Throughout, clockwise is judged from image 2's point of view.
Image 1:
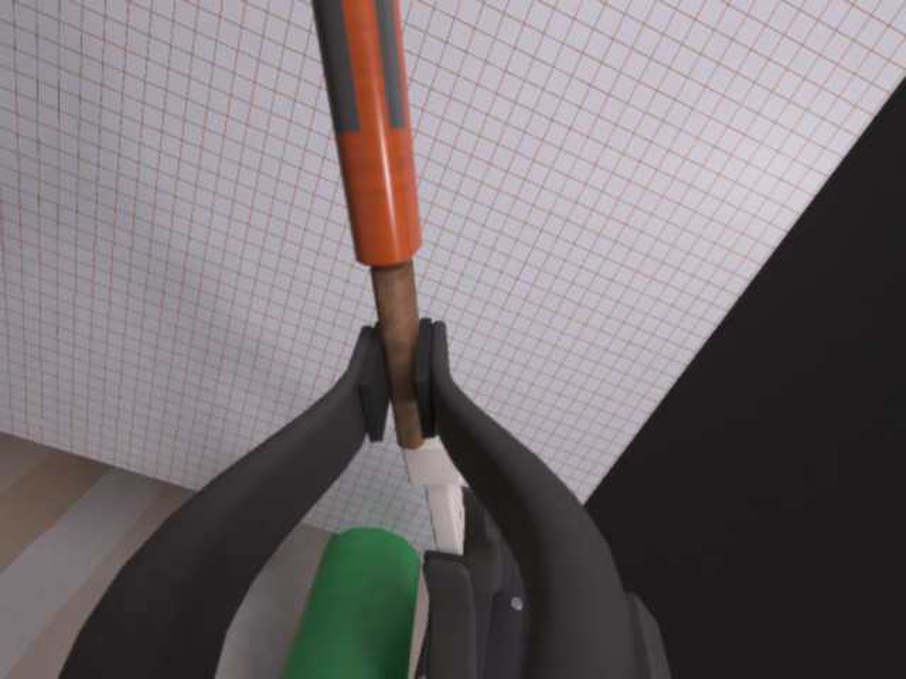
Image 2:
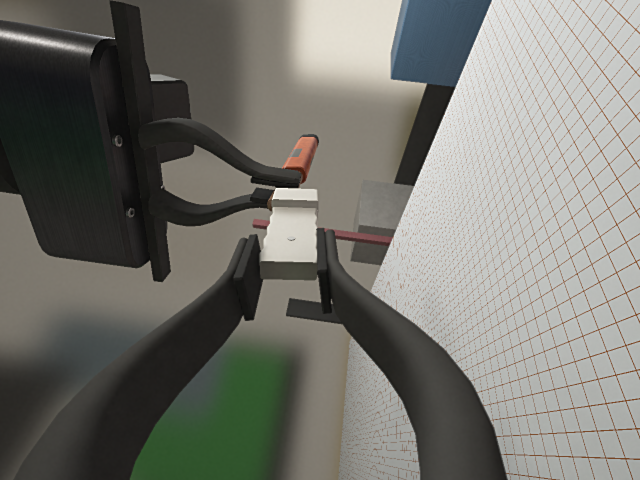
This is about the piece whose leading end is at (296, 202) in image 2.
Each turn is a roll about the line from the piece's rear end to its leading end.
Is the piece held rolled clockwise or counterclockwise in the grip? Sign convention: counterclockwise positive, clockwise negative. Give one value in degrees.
-8

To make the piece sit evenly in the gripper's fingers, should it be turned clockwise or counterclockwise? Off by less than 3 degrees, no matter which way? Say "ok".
Counterclockwise
